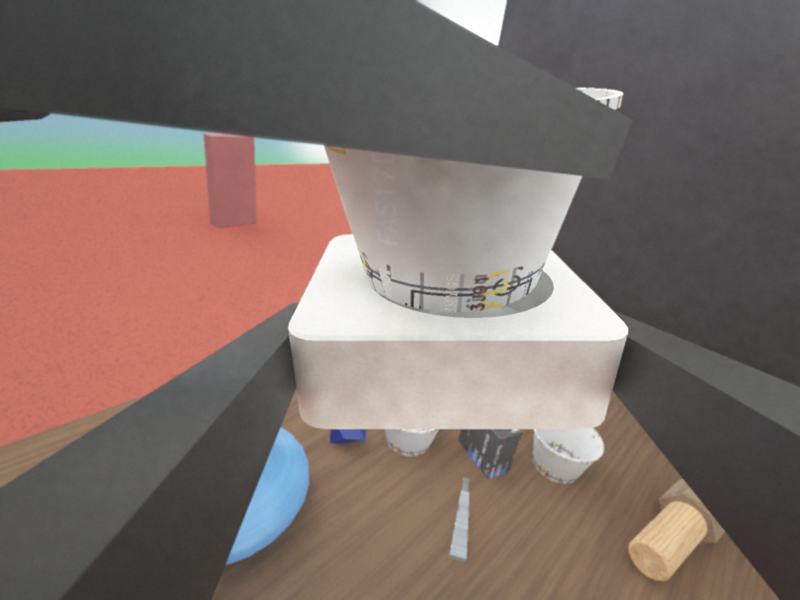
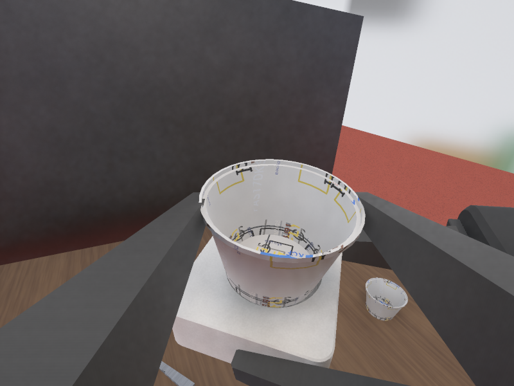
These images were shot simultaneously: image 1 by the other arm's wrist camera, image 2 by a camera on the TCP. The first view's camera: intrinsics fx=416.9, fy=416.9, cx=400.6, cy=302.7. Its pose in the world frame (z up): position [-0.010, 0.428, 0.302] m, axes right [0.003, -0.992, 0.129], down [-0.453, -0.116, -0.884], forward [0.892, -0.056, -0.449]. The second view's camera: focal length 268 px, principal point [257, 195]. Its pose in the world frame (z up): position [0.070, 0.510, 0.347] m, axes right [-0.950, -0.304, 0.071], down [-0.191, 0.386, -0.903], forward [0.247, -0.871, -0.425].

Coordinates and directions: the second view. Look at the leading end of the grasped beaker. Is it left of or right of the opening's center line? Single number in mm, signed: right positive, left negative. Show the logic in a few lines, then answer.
Leading end at [271, 265], opening at [273, 265]
Gap along the axis ≈ 1.7 mm
Pushed straight in, it lands at [271, 268]
Its miss has a component of 2.1 px left
Scale that way ≈ 2.09 px/mm
Offset = 2.1 / 2.09 = 1.0 mm
Answer: -1.0

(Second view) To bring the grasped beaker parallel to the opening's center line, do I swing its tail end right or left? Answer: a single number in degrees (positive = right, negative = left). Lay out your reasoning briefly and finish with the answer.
Leading end at [271, 265]
30 mm back along its center line: [278, 216]
If it were straight, that would be at [274, 214]
The difference has a component of 4.2 px right
At about 2.43 px/mm, that's 4.2 / 2.43 = 1.7 mm
Its tail end leans asin(1.7 / 30) = 3° that way, so its leading end points left
Answer: -3

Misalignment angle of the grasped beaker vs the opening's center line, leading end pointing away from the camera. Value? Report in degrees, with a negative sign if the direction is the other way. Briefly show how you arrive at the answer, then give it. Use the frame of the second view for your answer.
Leading end at [271, 265]
30 mm back along its center line: [278, 216]
If it were straight, that would be at [274, 214]
The difference has a component of 1.8 px toward the camera
At about 1.43 px/mm, that's 1.8 / 1.43 = 1.3 mm
Its tail end leans asin(1.3 / 30) = 2° that way, so its leading end points away from the camera
Answer: 2
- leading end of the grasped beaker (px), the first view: [450, 269]
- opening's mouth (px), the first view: [459, 276]
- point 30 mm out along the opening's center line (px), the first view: [467, 152]
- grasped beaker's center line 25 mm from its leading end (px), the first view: [453, 168]
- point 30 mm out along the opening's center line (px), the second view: [276, 215]
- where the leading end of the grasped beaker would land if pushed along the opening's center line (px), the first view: [450, 275]
